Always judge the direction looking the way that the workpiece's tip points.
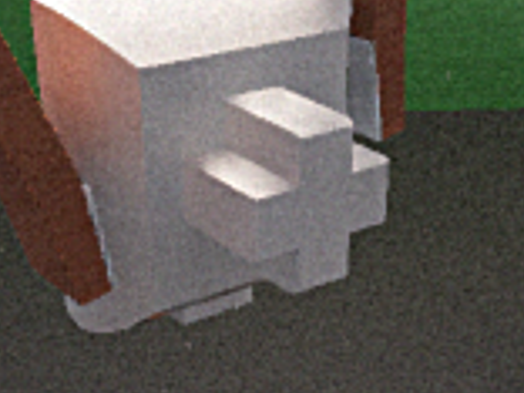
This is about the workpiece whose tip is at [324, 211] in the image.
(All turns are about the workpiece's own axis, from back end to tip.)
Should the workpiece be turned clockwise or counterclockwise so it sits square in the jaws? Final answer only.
clockwise
